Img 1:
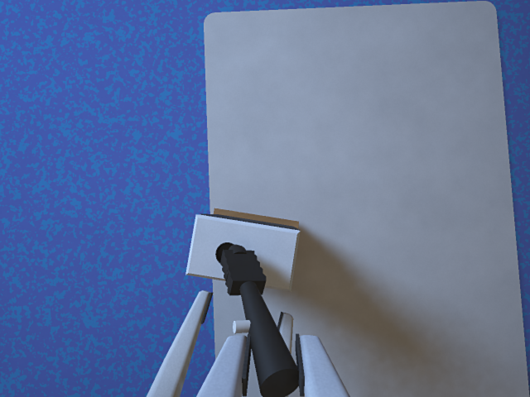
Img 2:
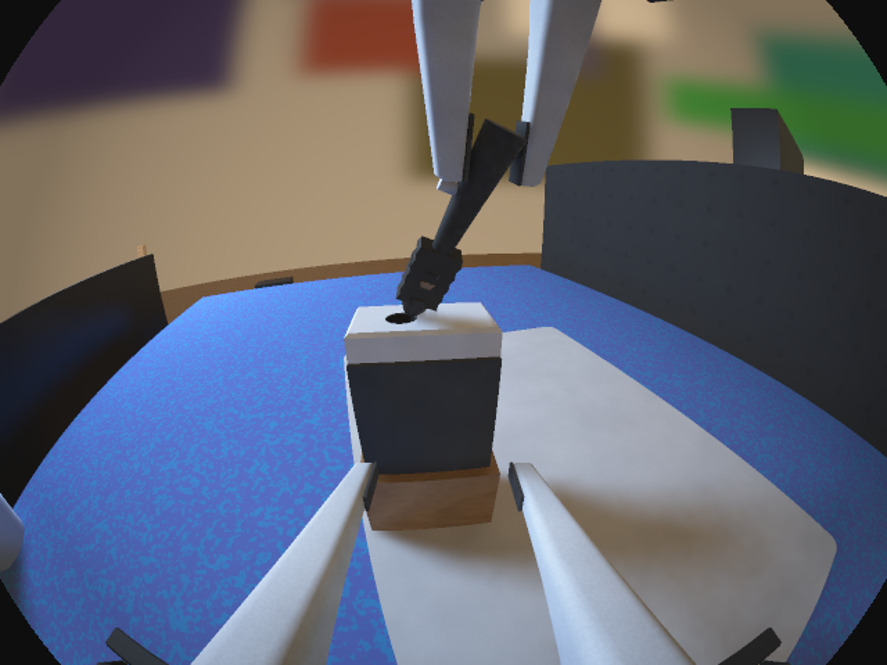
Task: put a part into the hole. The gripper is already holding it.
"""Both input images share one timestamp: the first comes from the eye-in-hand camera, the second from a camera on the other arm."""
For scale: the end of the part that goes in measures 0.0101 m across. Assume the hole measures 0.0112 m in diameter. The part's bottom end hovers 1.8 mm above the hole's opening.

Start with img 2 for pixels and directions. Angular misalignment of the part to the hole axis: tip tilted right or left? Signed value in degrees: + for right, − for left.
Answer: -21
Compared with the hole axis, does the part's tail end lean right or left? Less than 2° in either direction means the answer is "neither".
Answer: Right
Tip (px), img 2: [410, 310]
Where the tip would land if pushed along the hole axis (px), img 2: [411, 314]
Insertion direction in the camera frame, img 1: [0.00, 0.05, 1.00]
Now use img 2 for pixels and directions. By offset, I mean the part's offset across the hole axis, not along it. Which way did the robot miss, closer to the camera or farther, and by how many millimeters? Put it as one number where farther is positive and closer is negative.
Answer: +3.0 mm
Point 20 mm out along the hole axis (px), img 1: [220, 259]
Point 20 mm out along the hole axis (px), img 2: [398, 265]
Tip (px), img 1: [235, 249]
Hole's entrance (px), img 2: [401, 318]
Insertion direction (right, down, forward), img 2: [0.00, 0.92, 0.39]
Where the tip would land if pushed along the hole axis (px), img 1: [235, 249]
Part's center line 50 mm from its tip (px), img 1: [260, 324]
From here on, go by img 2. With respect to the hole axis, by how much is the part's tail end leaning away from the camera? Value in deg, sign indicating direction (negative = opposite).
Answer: -25
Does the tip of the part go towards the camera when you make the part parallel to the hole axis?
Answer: Yes
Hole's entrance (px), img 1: [227, 254]
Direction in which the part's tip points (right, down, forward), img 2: [-0.40, 0.64, 0.65]
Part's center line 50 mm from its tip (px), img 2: [469, 197]
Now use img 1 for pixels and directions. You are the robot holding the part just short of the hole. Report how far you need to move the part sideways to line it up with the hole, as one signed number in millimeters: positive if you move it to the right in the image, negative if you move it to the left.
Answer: -4.2 mm
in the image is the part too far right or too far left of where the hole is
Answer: too far right
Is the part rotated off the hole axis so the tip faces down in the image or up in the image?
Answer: Up
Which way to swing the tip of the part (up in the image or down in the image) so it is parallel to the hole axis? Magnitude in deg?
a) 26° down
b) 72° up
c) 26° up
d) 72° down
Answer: a
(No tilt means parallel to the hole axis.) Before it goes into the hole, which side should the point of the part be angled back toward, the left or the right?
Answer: It should be angled back toward the right.
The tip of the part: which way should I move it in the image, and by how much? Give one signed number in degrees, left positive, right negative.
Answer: -17°
